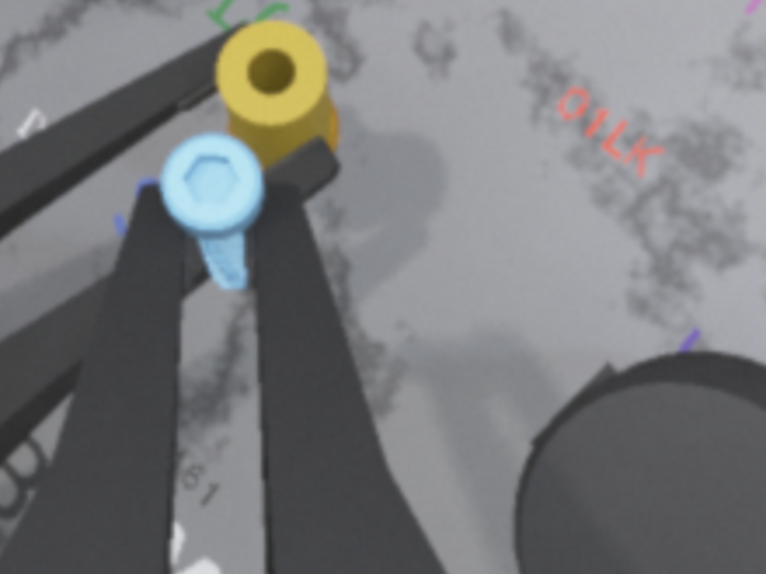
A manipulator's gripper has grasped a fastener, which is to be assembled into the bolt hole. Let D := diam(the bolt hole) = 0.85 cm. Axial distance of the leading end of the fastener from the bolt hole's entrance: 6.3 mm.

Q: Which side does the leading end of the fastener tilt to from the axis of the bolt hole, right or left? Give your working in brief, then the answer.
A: Leading end at (234, 265)
30 mm back along its center line: (221, 218)
If it were straight, that would be at (214, 223)
The difference has a component of 8.4 px right
At about 7.3 px/mm, that's 8.4 / 7.3 = 1.2 mm
Its tail end leans asin(1.2 / 30) = 2° that way, so its leading end points left
Answer: Left
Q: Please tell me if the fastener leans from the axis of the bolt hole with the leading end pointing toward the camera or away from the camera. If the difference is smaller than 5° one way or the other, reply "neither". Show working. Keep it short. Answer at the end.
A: If it were straight, the fastener would be seen about 12° from end-on
It's seen about 13° from end-on
Its tail end leans 13 - 12 = 1° away from the camera, so its leading end points toward the camera
Answer: neither
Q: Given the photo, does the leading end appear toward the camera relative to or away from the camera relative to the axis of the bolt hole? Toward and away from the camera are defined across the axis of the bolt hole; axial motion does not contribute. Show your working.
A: Leading end at (234, 265), bolt hole at (271, 71)
Gap along the axis ≈ 6.3 mm
Pushed straight in, it lands at (238, 272)
Its miss has a component of 181.7 px toward the camera
Scale that way ≈ 5.86 px/mm
Offset = 181.7 / 5.86 = 31.0 mm
Answer: Toward
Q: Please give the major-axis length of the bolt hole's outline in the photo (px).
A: 50 px
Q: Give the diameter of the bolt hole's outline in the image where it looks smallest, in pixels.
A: 47 px
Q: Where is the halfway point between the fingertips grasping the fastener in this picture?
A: (219, 194)
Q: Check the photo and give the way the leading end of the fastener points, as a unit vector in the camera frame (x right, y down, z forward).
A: [0.07, 0.39, 0.92]
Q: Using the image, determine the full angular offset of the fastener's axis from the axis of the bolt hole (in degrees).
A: 2°
